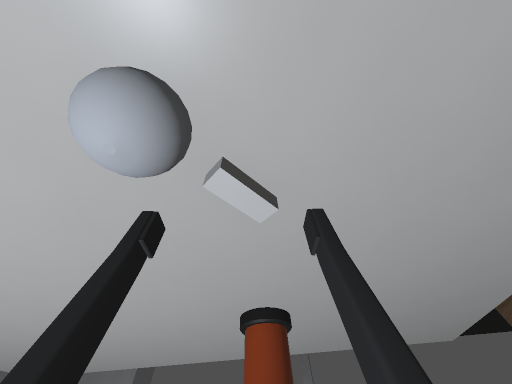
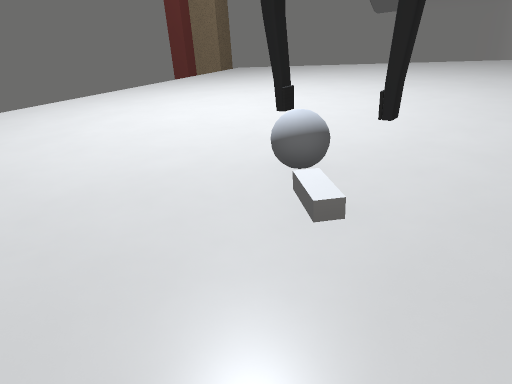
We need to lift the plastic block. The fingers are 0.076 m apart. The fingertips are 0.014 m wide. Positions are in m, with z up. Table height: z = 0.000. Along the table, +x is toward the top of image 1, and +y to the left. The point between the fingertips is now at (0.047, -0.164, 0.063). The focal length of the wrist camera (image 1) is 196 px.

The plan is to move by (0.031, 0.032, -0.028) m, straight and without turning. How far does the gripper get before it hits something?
About 0.024 m
